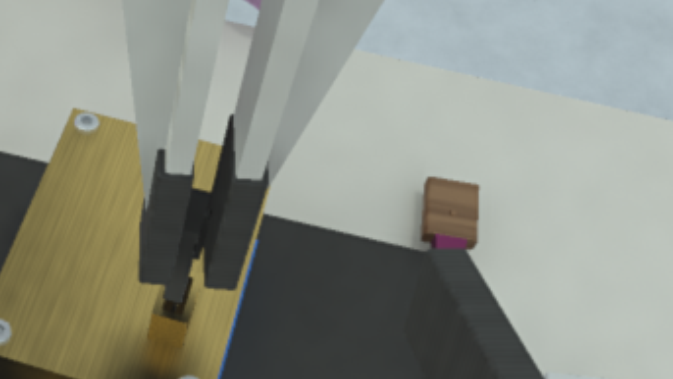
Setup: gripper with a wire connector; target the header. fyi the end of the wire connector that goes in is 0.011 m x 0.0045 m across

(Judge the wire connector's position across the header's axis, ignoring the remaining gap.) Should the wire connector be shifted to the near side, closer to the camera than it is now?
Yes
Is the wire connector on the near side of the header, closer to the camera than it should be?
No
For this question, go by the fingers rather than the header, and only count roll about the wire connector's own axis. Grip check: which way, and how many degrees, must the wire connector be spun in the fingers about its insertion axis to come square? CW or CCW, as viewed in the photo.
CCW 13°
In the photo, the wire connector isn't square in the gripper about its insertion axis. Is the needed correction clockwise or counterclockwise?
Counterclockwise
